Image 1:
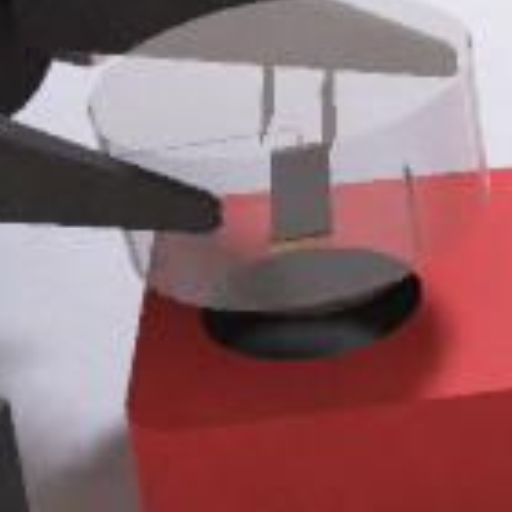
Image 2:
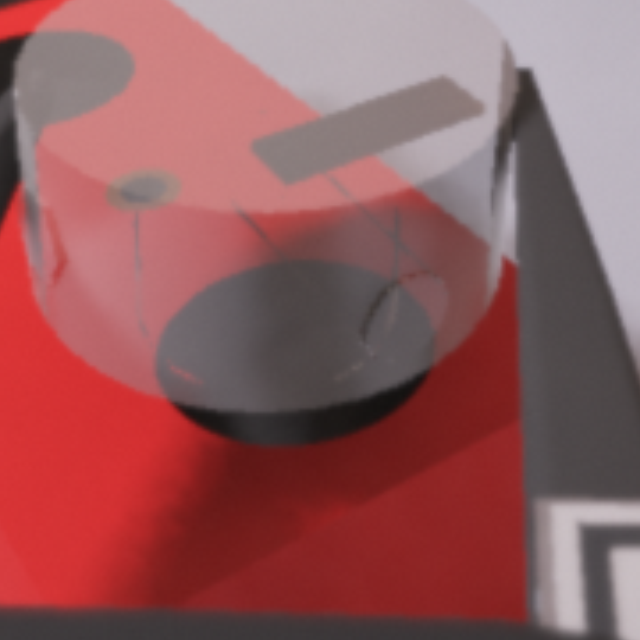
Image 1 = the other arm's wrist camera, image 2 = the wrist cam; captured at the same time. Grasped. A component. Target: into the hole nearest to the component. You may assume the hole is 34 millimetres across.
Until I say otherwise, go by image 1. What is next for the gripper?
Tilt the component's rear end 5° right, pivoting on its lower end. Move the component 2.1 mm left and 2.3 mm towards the camera. Then slide it straight in.
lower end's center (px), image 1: (322, 261)
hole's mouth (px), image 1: (312, 299)
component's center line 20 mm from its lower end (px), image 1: (300, 150)
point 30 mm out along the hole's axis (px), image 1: (294, 126)
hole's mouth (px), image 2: (295, 344)
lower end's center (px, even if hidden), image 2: (267, 306)
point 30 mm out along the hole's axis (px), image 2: (279, 125)
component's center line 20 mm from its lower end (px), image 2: (268, 165)
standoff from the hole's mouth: 5.3 mm
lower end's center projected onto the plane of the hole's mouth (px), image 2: (270, 343)
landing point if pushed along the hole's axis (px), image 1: (325, 290)
